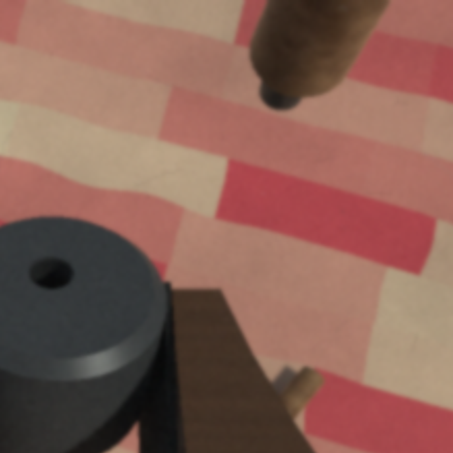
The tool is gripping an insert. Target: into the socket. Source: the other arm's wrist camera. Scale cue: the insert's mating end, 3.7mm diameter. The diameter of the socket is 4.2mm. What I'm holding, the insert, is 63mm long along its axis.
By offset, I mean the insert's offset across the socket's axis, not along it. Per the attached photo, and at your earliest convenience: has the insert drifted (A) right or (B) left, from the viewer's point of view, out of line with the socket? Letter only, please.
A
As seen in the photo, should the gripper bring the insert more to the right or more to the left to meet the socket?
It should bring it more to the left.
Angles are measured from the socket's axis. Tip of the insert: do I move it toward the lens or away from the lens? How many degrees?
Toward the lens, 20°
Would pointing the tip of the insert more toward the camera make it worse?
No
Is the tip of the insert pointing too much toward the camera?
No
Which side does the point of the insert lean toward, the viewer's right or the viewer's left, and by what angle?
The viewer's left, 4°
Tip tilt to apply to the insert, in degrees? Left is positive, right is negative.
-4°
